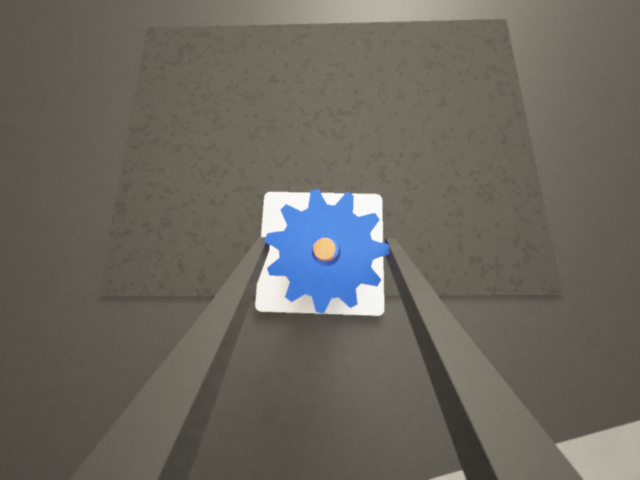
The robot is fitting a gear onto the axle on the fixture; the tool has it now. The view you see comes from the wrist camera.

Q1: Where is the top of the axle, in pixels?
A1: [324, 248]
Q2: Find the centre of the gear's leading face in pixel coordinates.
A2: [326, 248]
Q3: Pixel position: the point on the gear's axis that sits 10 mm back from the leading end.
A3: [326, 250]
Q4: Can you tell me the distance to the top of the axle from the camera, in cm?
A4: 15.7 cm
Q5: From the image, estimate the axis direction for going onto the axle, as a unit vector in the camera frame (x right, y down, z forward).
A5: [0.02, 0.22, 0.98]
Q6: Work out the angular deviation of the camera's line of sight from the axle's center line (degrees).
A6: 11
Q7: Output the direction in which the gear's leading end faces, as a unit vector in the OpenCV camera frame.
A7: [0.02, -0.08, 1.00]
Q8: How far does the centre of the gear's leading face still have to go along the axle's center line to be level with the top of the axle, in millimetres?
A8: Unclear when looking along the axis: probably 3 to 19 mm. A look from the side would settle it.
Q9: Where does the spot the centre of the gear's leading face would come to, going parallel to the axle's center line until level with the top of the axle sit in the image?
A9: [325, 253]
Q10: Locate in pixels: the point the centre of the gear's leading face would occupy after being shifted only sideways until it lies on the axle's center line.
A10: [324, 242]
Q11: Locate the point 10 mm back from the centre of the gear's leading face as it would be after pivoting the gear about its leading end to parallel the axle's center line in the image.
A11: [326, 244]
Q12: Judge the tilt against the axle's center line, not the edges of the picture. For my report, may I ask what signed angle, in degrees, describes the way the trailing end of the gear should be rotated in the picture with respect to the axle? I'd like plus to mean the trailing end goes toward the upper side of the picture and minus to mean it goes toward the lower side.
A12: +17°
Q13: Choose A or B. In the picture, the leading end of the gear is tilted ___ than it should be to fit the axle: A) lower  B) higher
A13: B
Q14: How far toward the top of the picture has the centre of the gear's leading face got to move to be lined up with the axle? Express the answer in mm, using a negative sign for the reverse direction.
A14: 3
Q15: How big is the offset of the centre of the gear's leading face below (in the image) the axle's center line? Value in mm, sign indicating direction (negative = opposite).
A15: 3
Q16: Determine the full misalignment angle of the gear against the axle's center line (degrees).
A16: 17
